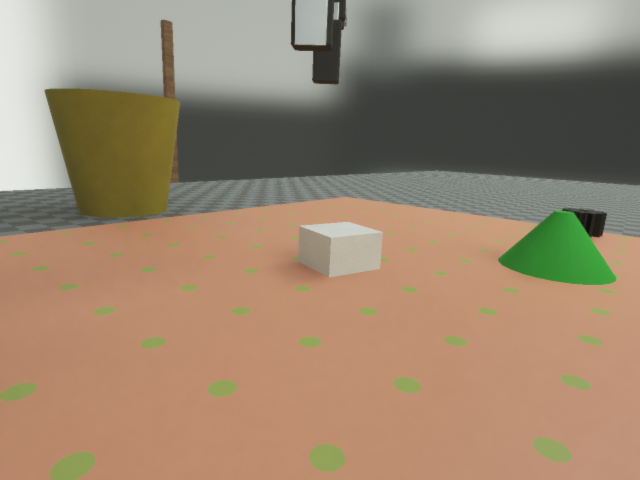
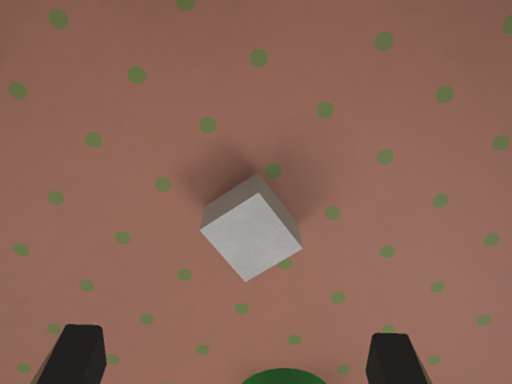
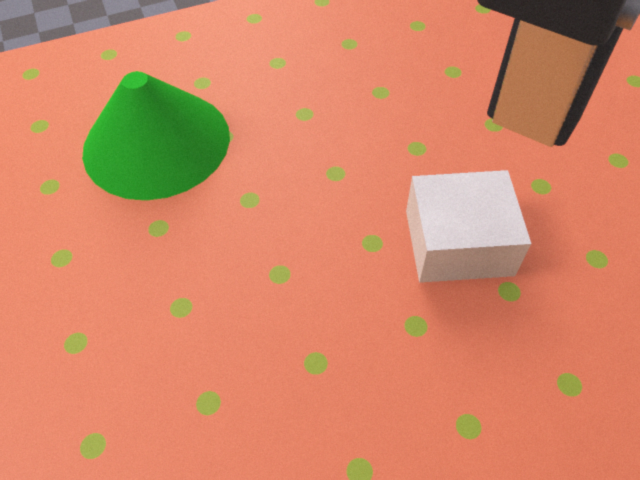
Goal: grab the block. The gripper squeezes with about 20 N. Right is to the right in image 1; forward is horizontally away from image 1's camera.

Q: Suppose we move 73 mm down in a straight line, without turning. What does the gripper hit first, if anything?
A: Nothing
